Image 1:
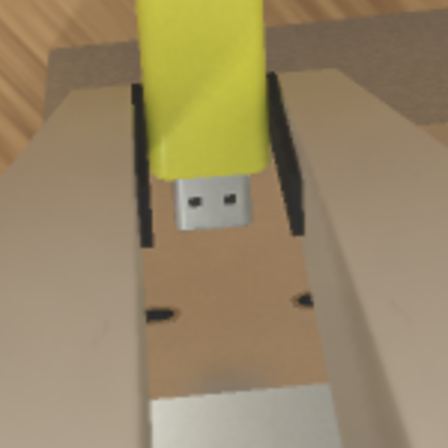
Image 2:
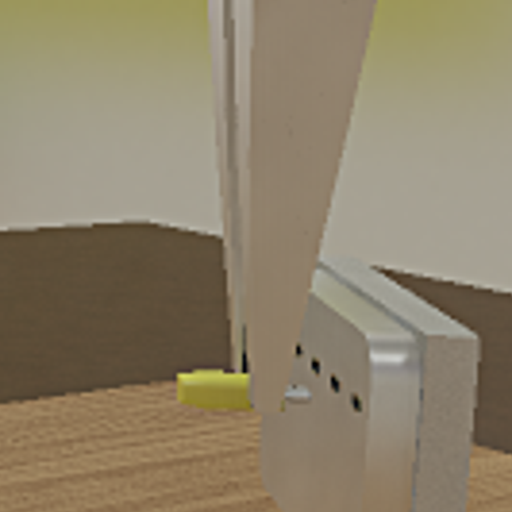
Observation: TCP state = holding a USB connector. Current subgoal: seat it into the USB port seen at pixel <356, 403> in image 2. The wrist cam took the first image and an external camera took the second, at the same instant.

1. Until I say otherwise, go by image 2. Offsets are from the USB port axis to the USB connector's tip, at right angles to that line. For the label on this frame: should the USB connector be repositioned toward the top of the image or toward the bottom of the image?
Bottom
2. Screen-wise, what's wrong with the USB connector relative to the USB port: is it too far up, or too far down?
It's too far up on the screen.
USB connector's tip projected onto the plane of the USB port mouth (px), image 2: [347, 395]
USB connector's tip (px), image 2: [308, 394]
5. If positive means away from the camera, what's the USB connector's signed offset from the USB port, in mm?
+9.3 mm
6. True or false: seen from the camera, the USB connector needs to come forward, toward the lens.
True
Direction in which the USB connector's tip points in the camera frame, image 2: [1.00, 0.05, 0.08]
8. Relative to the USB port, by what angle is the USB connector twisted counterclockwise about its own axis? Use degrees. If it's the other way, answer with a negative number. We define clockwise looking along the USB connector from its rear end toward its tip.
0
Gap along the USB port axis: 9.9 mm
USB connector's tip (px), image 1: [213, 224]
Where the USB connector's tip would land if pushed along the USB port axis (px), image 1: [221, 307]
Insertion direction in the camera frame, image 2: [0.99, 0.05, 0.10]
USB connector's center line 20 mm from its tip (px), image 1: [201, 45]
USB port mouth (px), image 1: [134, 317]
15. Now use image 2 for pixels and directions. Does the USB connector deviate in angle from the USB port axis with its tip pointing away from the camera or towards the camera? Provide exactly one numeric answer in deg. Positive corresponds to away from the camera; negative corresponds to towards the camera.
-1
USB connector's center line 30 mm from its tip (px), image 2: [189, 389]
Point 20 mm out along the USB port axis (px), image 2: [276, 400]
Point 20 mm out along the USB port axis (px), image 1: [115, 146]
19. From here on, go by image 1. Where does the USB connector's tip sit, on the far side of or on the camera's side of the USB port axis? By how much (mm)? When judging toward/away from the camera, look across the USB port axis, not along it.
Far side, 0.2 mm
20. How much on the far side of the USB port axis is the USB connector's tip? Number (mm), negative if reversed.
0.2
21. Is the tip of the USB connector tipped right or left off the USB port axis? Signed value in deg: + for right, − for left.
-1
